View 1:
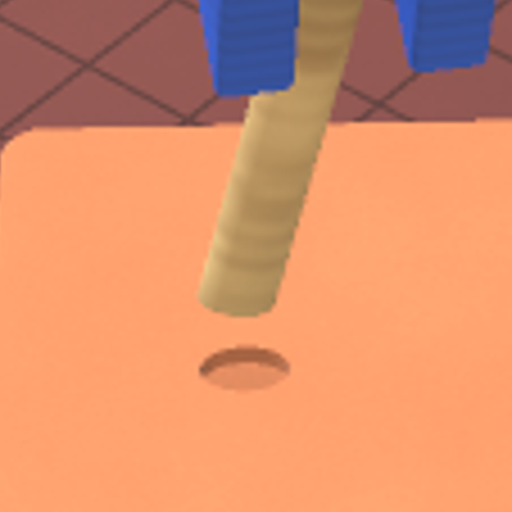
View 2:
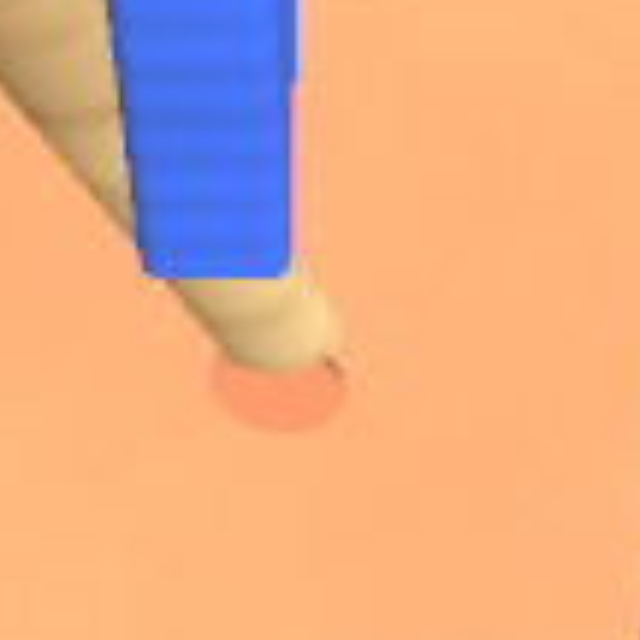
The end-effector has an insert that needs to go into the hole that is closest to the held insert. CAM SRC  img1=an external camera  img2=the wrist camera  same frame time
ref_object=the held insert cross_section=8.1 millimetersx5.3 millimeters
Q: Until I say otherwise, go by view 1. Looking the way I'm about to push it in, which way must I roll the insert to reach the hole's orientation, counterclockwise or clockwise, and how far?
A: Clockwise, 10°.
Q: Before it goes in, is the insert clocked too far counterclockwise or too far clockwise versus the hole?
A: counterclockwise
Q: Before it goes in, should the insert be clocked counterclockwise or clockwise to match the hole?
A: clockwise
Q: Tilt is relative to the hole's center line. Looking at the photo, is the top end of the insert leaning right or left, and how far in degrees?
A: Right, 14°
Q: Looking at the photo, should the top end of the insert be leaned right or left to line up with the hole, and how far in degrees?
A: Left, 14°
